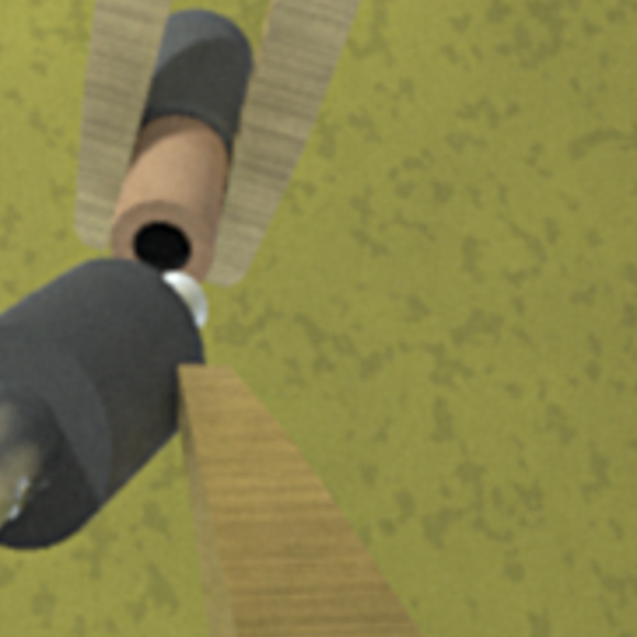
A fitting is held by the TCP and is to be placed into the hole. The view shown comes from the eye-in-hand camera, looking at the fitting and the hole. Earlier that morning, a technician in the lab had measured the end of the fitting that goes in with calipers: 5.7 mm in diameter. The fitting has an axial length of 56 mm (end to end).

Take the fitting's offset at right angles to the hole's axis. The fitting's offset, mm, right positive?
3 mm

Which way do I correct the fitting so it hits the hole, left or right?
left

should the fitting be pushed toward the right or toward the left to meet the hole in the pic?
toward the left

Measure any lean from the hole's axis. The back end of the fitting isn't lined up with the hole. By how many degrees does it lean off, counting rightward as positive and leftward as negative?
-17°

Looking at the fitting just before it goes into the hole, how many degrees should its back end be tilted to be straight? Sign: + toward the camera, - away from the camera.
-17°

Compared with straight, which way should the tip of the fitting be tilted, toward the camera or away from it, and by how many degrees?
Toward the camera, 17°

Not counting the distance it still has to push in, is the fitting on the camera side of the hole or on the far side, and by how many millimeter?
On the camera side, 6 mm.

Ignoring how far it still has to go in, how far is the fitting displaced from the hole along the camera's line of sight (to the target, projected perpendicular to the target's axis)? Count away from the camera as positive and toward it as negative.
-6 mm
